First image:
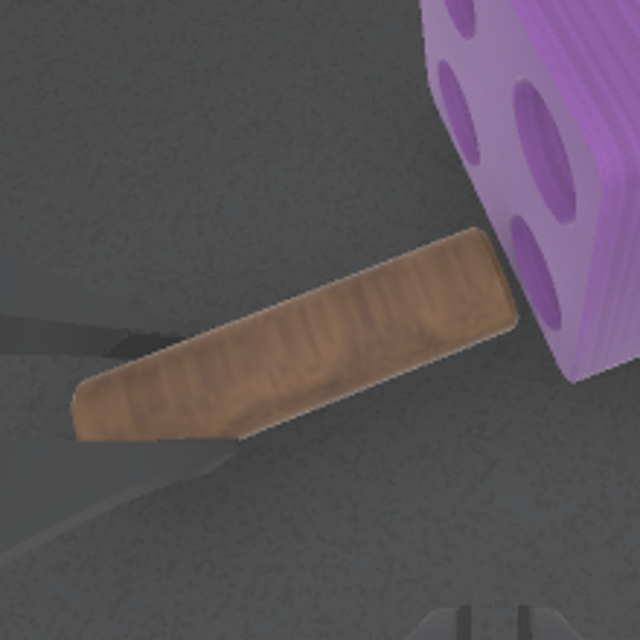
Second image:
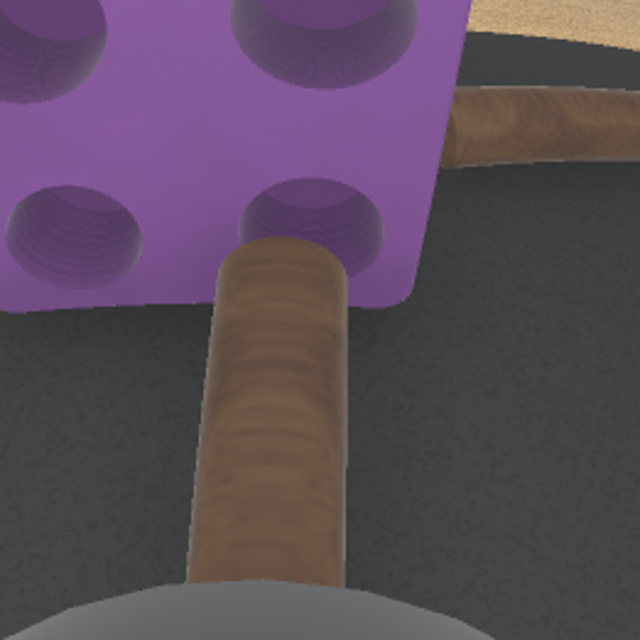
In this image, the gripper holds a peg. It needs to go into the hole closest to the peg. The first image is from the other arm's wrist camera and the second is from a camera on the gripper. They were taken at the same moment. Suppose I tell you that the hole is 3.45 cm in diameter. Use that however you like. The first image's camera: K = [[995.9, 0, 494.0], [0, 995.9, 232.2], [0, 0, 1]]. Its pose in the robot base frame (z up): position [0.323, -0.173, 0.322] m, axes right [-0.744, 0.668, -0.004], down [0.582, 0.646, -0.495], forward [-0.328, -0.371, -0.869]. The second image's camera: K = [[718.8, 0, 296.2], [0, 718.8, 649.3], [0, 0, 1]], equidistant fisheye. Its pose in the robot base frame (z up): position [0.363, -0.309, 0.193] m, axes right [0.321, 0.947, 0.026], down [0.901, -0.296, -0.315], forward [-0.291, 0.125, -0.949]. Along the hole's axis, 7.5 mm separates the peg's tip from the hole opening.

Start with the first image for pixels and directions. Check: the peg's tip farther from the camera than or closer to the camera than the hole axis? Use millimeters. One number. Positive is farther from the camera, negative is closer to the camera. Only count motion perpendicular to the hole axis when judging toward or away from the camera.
9.0

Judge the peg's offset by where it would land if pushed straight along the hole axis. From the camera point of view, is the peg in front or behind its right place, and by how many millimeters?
Behind, 9.0 mm

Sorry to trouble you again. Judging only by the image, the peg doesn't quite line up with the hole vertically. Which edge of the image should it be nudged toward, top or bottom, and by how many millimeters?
Bottom, 2.9 mm

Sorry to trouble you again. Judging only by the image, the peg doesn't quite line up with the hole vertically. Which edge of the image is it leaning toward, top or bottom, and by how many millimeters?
Top, 2.9 mm

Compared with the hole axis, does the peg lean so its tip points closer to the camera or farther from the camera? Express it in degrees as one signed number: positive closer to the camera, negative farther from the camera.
6

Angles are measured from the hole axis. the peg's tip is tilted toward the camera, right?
yes
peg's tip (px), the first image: (500, 274)
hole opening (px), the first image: (535, 273)
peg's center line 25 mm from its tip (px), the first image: (416, 308)
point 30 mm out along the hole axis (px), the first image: (431, 311)
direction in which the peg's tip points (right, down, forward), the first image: [0.93, -0.37, 0.09]
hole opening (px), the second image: (311, 235)
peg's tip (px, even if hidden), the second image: (282, 274)
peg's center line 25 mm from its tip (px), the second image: (277, 357)
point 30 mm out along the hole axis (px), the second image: (310, 321)
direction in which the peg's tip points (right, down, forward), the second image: [0.04, -0.98, 0.22]
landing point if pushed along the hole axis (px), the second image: (283, 255)
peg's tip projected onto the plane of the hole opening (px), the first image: (525, 265)

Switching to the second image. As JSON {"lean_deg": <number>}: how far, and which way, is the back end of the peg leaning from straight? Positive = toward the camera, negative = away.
{"lean_deg": -6}

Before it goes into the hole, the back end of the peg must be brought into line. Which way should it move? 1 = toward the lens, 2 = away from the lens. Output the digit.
1

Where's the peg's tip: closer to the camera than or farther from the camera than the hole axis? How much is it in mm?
6.8 mm farther

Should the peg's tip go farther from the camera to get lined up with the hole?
no
